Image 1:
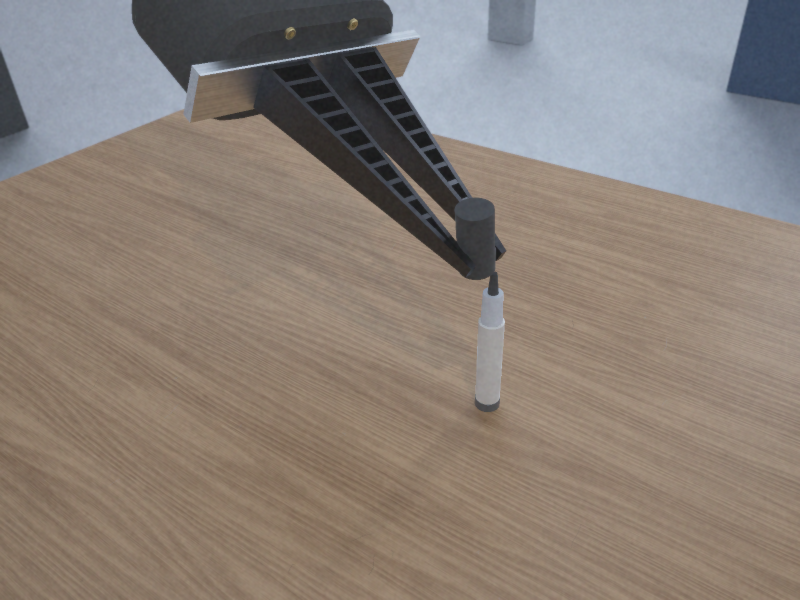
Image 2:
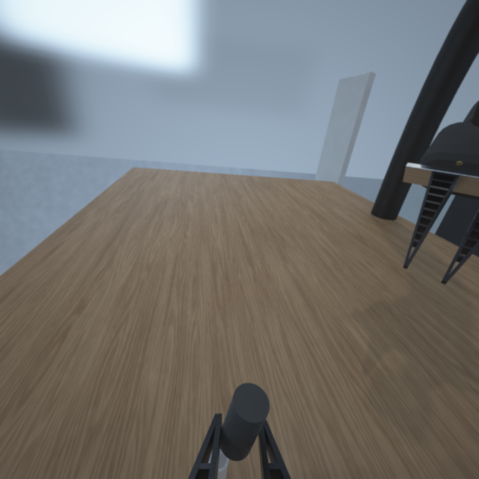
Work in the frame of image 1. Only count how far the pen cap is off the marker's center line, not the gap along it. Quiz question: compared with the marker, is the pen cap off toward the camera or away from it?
Toward it
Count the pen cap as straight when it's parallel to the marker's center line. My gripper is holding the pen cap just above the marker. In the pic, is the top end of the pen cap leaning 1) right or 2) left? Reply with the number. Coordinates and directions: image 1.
2
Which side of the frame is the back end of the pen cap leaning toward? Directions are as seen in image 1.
Left
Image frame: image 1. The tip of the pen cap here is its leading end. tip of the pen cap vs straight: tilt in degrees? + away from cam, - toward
+7°
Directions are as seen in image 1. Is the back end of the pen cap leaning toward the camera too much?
Yes
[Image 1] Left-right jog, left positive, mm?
-7.1 mm
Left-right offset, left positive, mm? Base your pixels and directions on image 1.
7.1 mm
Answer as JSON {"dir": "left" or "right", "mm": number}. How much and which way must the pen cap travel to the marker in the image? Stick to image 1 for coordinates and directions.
{"dir": "right", "mm": 7.1}
